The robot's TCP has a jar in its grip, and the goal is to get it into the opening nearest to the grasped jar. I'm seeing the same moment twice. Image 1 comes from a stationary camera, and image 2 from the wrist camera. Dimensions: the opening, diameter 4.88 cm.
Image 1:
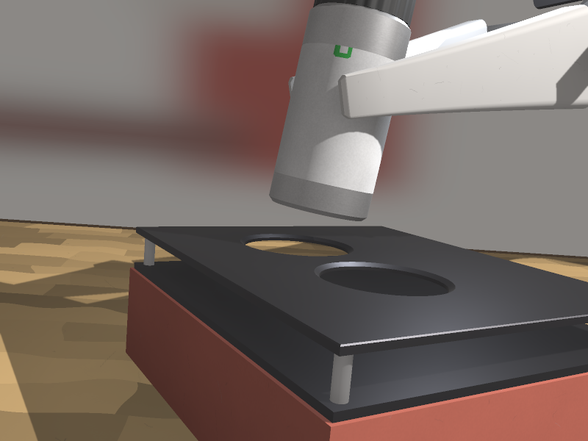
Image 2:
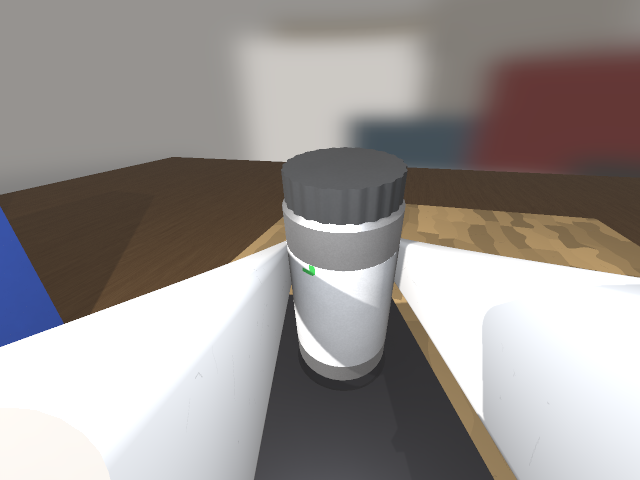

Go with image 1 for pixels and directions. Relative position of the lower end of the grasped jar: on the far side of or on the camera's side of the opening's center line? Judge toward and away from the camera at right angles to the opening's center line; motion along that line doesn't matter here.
Far side
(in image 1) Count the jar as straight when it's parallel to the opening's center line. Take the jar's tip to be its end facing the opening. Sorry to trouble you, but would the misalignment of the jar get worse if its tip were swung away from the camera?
No
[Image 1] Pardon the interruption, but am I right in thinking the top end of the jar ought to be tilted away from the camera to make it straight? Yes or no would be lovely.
No
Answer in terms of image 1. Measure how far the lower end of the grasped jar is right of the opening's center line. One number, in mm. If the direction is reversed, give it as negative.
8
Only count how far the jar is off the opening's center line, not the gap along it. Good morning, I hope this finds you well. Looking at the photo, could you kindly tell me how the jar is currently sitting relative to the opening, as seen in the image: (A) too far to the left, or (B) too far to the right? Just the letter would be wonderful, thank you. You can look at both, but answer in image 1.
B
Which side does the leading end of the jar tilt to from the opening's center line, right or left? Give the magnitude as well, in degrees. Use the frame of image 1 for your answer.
Left, 8°
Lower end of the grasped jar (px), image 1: (317, 210)
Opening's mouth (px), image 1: (297, 244)
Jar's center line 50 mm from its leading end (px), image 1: (341, 103)
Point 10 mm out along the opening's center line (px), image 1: (298, 222)
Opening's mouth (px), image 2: (341, 350)
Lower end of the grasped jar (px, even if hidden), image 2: (340, 341)
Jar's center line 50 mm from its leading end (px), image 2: (341, 273)
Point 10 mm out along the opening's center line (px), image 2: (341, 338)
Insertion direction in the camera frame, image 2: [0.01, 0.90, 0.44]
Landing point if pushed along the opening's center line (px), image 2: (340, 362)
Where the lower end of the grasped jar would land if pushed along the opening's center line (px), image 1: (313, 244)
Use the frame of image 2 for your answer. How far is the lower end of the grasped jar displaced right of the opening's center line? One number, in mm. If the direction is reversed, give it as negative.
0
